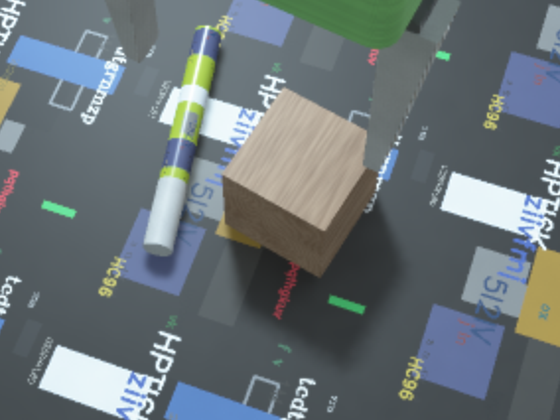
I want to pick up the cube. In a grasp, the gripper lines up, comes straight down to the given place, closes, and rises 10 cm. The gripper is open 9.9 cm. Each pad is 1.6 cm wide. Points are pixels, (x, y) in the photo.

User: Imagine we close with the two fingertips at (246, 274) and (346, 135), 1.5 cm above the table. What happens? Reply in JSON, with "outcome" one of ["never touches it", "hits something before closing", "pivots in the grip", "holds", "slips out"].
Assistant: {"outcome": "holds"}
